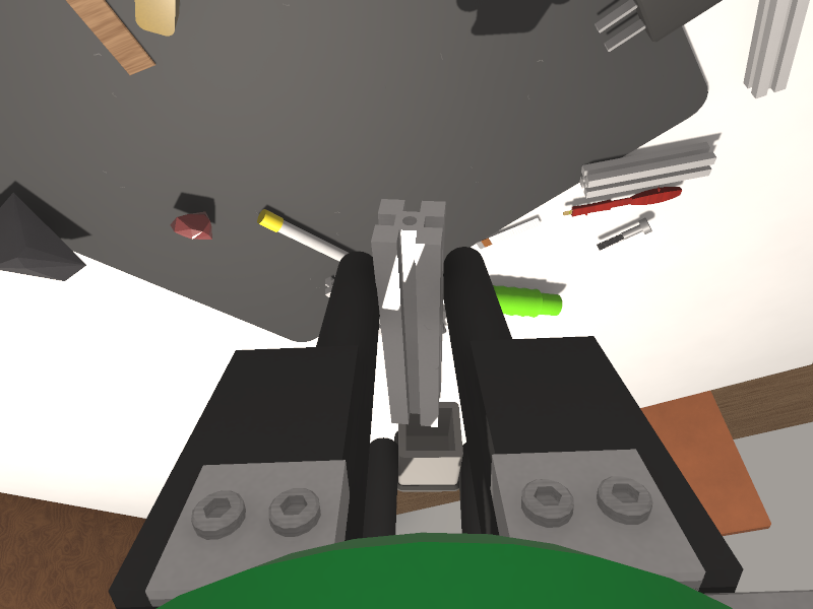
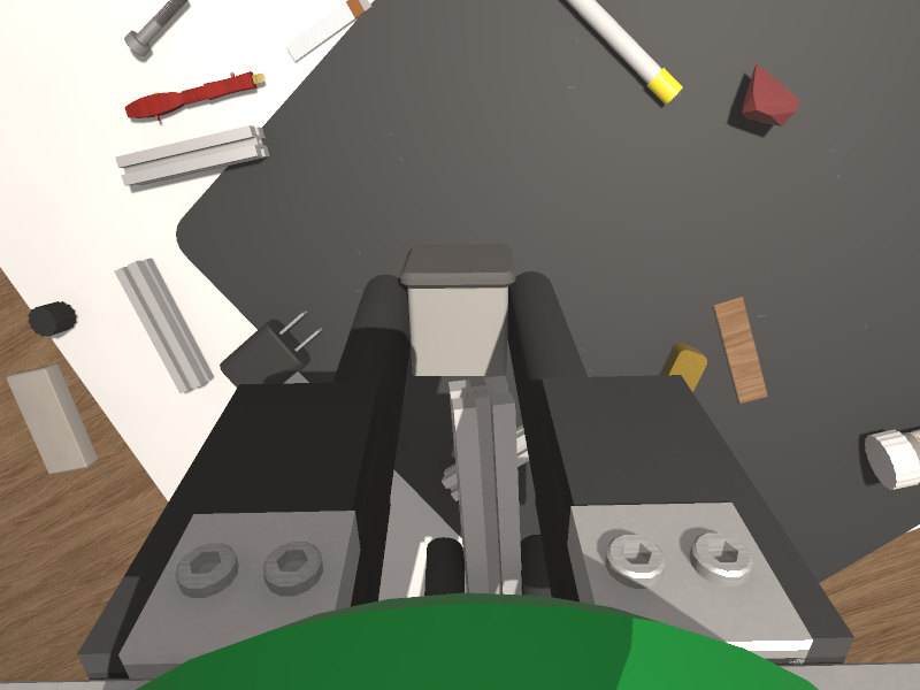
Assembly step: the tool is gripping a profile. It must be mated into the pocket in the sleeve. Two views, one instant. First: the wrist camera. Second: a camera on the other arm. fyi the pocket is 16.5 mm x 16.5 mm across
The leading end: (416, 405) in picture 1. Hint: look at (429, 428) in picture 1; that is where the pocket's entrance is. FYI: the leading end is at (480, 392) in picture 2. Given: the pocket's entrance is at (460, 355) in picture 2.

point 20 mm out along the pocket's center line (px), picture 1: (433, 396)
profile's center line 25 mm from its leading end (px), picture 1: (415, 360)
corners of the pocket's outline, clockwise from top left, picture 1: (405, 407), (452, 407), (455, 450), (406, 450)
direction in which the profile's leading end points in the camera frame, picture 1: [0.04, 0.67, 0.74]
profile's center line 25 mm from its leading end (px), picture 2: (485, 473)
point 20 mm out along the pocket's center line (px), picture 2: (461, 425)
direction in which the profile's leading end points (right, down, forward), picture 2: [-0.07, -0.91, -0.40]
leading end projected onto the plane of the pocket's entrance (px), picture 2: (480, 351)
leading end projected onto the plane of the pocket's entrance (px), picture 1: (415, 422)
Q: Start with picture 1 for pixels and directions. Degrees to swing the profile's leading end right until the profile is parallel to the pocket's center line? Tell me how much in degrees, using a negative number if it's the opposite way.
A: -3
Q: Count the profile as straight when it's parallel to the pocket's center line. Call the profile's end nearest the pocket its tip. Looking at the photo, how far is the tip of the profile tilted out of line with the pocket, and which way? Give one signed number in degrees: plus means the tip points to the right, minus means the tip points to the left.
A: 3°
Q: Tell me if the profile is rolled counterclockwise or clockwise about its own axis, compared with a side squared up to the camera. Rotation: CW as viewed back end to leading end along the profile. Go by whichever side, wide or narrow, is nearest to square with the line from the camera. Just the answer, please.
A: clockwise
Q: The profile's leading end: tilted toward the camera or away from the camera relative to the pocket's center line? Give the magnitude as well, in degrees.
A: 1 degree away
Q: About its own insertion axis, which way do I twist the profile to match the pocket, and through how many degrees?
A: Counterclockwise, through 7 degrees.
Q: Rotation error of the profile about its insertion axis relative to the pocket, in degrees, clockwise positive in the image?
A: +7
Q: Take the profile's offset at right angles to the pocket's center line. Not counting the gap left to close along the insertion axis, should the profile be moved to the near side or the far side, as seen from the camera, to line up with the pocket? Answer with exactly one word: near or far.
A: near
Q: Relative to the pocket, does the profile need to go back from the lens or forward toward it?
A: Forward toward the lens, 1.8 mm.
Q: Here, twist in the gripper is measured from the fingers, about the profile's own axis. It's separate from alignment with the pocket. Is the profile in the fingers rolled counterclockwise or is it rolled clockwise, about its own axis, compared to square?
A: clockwise
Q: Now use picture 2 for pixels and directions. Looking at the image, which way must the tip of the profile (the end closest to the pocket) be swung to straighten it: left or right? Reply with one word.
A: right
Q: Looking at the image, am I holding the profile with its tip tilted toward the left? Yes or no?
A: Yes
